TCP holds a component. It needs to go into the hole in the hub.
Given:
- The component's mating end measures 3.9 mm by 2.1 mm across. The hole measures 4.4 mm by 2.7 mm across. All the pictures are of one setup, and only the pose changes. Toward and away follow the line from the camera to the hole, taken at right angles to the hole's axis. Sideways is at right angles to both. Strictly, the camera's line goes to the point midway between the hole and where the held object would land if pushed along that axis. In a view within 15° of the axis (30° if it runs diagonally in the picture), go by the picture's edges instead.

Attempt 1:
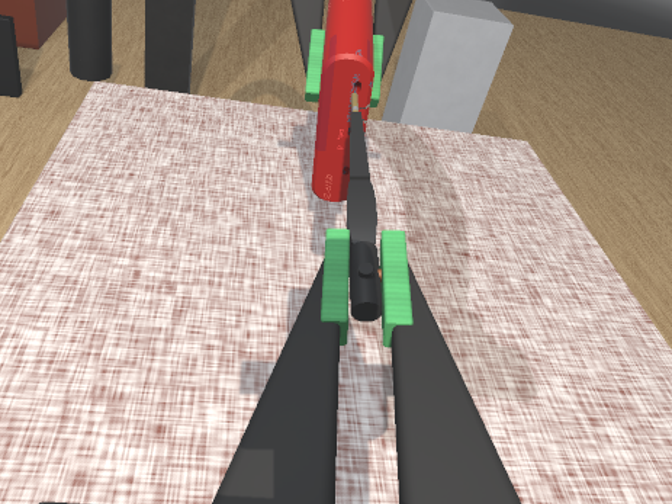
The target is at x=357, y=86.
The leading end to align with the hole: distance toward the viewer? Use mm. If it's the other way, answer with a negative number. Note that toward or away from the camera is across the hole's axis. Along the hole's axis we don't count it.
0.6
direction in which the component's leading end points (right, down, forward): [0.02, -0.68, 0.73]

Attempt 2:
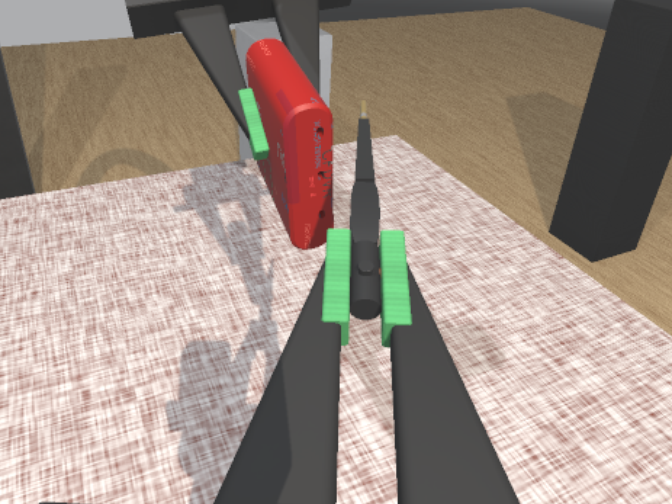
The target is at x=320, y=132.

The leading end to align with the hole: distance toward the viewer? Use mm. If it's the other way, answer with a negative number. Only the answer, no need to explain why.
-0.6
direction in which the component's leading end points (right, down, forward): [0.06, -0.65, 0.76]

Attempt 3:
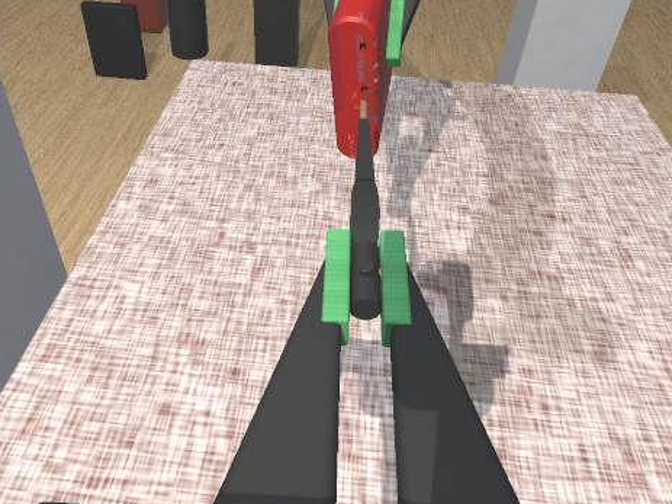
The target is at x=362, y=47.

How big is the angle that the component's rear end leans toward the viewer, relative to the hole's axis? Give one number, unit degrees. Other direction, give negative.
7.6

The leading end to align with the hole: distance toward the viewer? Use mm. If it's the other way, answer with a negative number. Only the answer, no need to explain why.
5.5
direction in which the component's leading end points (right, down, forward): [0.06, -0.65, 0.76]

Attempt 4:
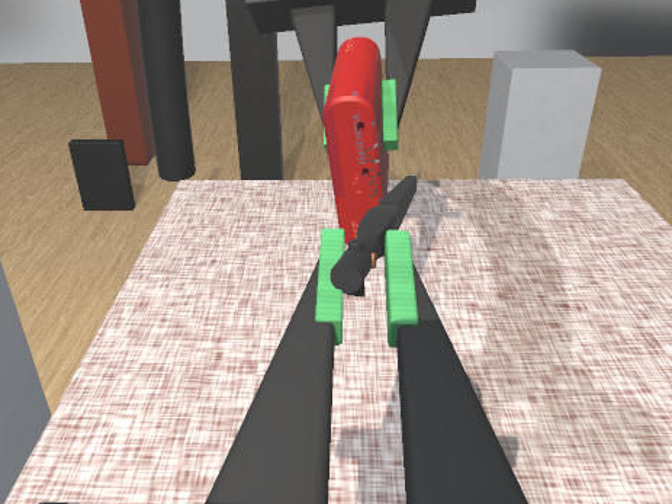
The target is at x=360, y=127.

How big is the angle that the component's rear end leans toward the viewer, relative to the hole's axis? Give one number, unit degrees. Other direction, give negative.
17.0

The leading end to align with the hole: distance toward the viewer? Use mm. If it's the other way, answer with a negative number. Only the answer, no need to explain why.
17.8
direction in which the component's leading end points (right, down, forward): [0.35, -0.30, 0.89]
